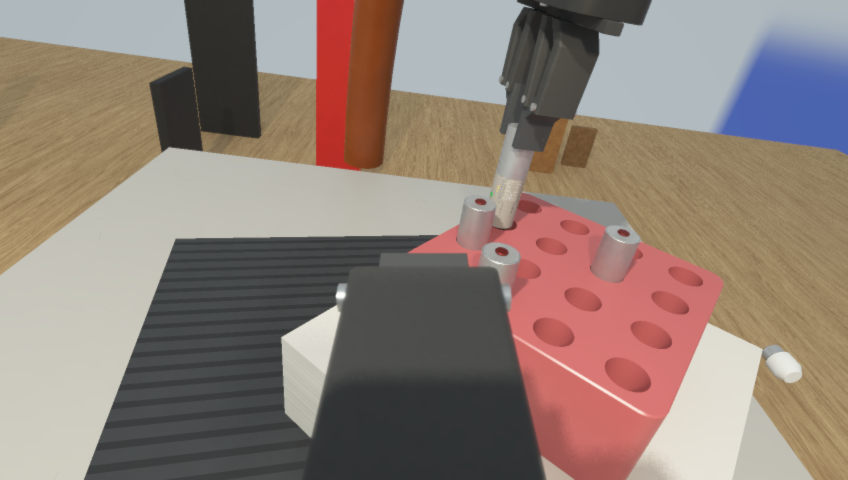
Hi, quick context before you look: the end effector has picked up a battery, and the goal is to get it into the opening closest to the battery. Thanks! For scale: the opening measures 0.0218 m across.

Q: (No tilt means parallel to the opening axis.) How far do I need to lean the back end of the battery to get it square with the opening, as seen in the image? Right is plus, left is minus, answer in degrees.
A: -2°
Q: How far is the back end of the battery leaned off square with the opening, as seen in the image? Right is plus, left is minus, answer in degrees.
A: 2°
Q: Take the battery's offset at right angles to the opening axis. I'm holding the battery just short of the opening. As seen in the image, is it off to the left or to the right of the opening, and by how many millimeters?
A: To the left, 3 mm
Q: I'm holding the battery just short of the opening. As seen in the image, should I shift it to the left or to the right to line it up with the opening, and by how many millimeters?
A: To the right, 3 mm
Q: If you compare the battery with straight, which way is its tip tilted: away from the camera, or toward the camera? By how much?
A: Toward the camera, 3 degrees
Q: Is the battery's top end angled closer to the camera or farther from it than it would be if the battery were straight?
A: It's angled farther from the camera.
